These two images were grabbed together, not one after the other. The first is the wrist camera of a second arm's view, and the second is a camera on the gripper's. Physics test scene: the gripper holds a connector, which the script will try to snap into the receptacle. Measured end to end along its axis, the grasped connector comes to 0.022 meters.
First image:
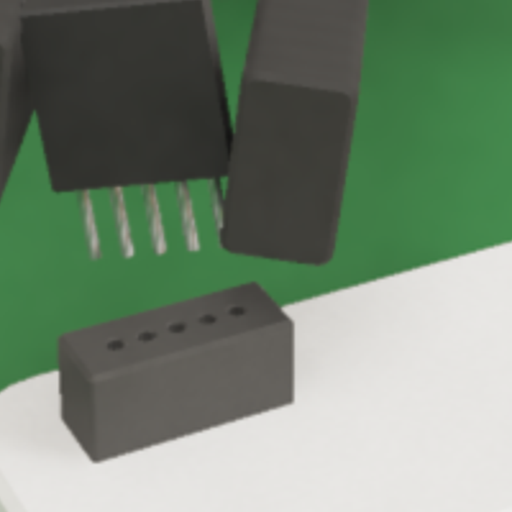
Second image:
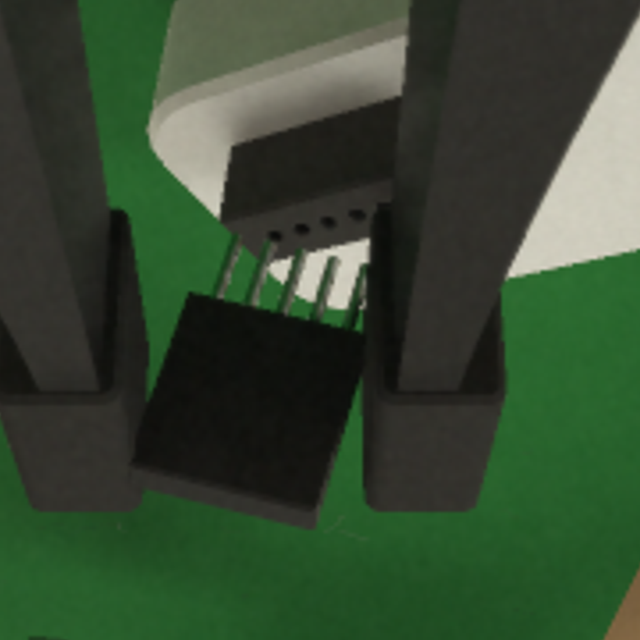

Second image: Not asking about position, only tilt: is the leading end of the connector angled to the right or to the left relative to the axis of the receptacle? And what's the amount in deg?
9° right
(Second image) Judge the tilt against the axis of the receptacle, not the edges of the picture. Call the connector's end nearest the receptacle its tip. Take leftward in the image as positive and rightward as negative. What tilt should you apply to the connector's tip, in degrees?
9°
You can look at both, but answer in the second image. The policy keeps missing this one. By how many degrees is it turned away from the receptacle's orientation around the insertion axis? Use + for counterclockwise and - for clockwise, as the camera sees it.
-31°
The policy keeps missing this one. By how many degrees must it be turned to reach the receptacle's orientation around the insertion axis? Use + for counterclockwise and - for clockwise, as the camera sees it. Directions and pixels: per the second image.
31°
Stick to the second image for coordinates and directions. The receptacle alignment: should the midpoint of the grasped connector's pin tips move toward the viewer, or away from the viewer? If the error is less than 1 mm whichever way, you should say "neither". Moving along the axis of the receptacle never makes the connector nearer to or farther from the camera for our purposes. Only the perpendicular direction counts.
away
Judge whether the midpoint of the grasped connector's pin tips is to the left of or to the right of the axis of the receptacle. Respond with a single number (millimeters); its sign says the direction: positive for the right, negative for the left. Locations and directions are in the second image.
-1.7
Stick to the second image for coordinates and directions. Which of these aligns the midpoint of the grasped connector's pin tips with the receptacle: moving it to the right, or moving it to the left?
right
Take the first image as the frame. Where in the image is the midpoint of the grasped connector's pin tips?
(160, 250)
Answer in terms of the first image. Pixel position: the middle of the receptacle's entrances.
(176, 326)
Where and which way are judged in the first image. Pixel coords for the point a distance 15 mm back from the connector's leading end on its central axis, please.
(126, 76)
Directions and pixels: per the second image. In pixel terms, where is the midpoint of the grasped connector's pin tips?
(301, 252)
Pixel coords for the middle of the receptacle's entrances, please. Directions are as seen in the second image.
(328, 222)
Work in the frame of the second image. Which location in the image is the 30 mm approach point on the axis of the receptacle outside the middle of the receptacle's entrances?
(281, 569)
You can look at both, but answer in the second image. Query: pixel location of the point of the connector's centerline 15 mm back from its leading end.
(247, 418)
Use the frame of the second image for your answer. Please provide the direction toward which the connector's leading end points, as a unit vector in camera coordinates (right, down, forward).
[0.27, -0.87, 0.42]
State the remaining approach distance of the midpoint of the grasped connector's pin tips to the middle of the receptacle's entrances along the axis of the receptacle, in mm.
4.9 mm
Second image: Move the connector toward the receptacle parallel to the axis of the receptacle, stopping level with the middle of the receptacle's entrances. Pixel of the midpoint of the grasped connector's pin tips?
(309, 199)
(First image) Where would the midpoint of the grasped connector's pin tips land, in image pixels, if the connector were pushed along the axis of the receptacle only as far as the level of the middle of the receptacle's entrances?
(161, 305)
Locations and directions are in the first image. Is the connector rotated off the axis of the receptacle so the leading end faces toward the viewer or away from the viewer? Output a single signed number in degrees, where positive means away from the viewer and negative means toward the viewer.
-2
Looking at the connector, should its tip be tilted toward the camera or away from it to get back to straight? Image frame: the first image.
away
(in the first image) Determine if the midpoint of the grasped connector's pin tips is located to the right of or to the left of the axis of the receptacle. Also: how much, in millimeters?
1.2 mm left
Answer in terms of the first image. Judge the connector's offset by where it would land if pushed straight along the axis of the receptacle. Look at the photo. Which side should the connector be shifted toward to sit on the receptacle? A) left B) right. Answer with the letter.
B
